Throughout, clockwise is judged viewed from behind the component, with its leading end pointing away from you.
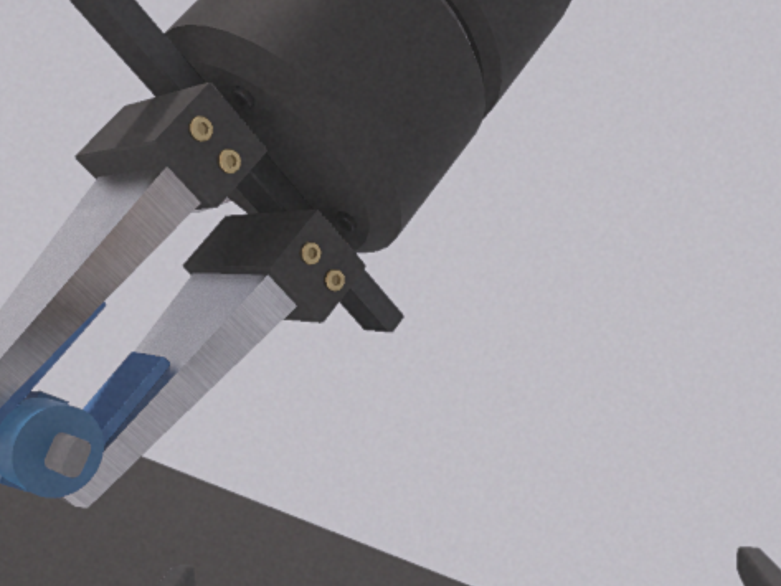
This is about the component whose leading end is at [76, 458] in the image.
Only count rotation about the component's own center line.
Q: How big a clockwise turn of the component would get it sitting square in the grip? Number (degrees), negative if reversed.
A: -18
